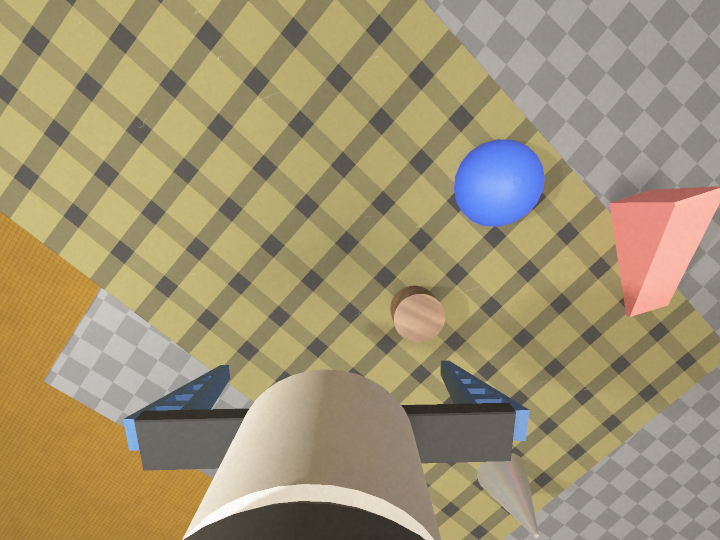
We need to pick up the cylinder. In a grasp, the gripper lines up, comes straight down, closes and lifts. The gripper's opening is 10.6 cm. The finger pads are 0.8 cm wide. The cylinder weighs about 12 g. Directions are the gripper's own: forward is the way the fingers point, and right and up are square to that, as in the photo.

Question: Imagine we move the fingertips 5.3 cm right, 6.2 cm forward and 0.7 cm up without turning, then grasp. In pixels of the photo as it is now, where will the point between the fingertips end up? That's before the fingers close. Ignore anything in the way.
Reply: [417, 312]

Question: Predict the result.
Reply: It's held firmly, and lifts cleanly.

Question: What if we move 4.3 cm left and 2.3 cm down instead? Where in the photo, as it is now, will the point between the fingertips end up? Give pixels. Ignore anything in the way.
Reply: [253, 412]

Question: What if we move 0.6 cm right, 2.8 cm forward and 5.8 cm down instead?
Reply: [350, 430]

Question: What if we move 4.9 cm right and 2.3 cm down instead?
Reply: [430, 408]

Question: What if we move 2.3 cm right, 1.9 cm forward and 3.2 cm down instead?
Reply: [377, 401]

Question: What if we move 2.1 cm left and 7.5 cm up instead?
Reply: [284, 218]

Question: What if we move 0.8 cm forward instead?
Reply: [336, 361]

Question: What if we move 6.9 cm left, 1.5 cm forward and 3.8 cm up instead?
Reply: [202, 289]

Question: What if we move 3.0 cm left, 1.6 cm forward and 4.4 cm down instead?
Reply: [287, 425]
